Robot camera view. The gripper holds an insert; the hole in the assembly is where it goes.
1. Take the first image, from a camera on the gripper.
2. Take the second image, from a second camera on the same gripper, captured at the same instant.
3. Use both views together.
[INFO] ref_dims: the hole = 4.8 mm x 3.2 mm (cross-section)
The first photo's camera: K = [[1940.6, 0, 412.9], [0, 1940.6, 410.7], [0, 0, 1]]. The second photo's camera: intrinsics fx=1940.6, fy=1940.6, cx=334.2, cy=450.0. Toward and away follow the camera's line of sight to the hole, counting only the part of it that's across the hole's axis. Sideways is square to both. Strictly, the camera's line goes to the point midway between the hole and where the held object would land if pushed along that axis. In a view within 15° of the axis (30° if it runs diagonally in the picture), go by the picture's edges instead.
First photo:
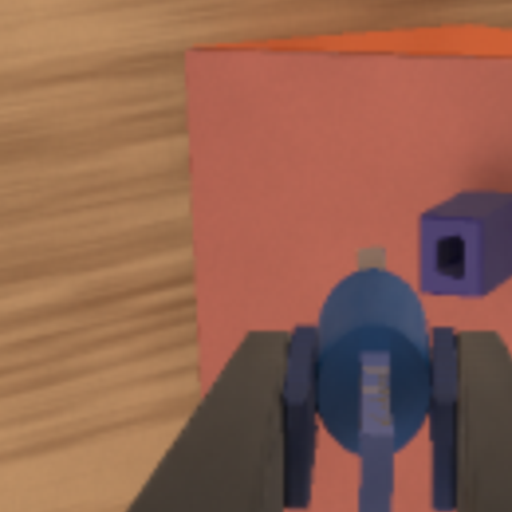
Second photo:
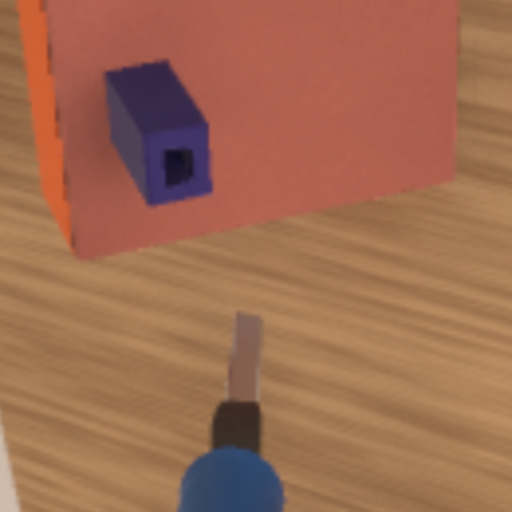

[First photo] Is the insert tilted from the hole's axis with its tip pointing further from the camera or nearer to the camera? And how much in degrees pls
further, 19 degrees
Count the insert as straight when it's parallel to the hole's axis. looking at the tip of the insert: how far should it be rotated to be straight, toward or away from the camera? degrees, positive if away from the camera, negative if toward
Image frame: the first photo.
-19°
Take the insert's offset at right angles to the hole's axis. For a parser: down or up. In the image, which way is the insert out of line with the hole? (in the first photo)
up
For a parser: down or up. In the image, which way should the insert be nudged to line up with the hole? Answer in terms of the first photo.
down
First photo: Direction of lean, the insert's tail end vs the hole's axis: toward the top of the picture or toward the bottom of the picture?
down
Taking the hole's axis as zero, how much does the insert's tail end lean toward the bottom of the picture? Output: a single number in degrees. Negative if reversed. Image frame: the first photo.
12
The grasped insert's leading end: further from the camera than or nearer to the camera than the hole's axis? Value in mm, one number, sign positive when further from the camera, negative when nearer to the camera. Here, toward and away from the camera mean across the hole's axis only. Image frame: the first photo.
-3.0
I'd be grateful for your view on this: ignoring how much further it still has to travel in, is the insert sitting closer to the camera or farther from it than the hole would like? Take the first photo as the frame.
closer
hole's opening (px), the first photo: (449, 257)
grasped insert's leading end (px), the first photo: (370, 266)
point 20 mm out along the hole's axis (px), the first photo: (383, 298)
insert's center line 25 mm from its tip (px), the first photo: (372, 333)
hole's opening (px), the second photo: (179, 167)
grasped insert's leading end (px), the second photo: (249, 329)
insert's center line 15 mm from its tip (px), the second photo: (239, 423)
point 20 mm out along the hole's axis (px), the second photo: (237, 263)
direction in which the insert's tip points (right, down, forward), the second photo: [0.03, -0.63, 0.78]
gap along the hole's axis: 25.2 mm
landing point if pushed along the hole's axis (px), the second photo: (175, 203)
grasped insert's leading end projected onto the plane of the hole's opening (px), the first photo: (455, 217)
